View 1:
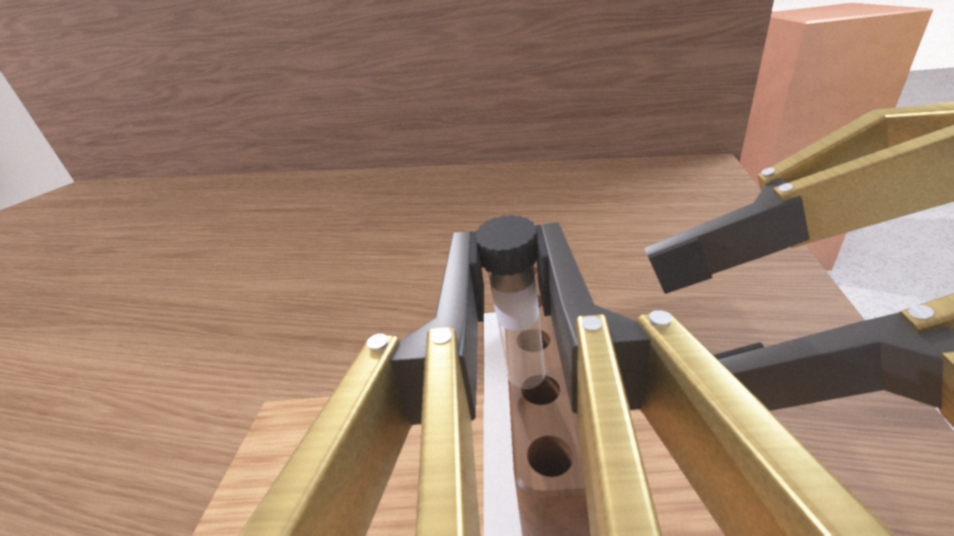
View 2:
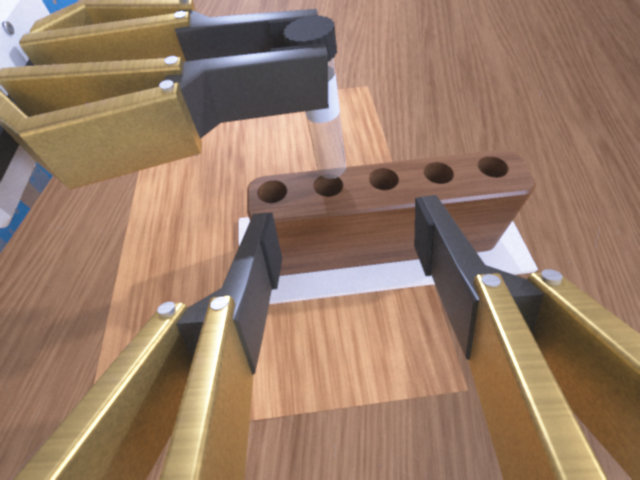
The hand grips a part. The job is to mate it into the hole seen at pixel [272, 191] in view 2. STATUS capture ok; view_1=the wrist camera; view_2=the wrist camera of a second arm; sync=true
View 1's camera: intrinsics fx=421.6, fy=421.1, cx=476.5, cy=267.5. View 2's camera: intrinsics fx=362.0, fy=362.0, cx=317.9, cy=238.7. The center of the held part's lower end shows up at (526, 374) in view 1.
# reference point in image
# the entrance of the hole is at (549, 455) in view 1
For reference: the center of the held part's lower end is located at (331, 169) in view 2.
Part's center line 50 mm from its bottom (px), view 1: (514, 292)
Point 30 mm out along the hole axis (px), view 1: (547, 403)
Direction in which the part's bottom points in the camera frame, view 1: [0.16, 0.77, 0.62]
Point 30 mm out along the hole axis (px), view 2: (263, 152)
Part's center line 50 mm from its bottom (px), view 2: (318, 90)
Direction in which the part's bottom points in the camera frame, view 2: [0.15, 0.57, 0.81]
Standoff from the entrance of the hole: 6.9 mm
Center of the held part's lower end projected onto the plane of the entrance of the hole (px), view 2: (331, 177)
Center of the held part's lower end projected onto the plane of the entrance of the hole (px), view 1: (527, 385)
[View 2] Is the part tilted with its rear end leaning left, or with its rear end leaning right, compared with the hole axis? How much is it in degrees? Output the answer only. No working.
Left, 6.2 degrees
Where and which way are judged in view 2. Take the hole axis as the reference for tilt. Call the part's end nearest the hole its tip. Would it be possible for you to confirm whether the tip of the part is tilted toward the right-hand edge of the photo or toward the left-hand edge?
It is tilted toward the right-hand edge.
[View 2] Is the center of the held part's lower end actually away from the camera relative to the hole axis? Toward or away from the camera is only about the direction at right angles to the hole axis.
Yes
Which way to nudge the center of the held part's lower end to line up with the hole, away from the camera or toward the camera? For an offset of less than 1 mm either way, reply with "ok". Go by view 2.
Toward
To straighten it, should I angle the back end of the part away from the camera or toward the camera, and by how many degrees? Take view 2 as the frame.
Toward the camera, 2.4 degrees
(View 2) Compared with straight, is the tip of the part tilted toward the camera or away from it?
The tip is tilted 2.4° toward the camera.
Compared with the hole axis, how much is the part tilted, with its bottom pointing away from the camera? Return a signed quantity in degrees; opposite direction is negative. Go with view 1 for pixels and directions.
6.3
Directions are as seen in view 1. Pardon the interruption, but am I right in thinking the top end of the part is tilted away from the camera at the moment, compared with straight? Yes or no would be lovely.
No
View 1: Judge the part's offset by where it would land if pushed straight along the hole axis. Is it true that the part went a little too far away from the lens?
Yes
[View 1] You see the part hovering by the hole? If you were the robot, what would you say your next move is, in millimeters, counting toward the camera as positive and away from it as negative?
+35.0 mm
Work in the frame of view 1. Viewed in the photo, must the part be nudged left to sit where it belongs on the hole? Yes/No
No
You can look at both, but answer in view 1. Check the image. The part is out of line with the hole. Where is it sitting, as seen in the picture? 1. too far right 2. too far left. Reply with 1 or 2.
2
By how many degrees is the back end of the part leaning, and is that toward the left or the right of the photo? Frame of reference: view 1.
2.1°, toward the left.
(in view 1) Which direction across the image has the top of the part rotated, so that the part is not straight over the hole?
Left
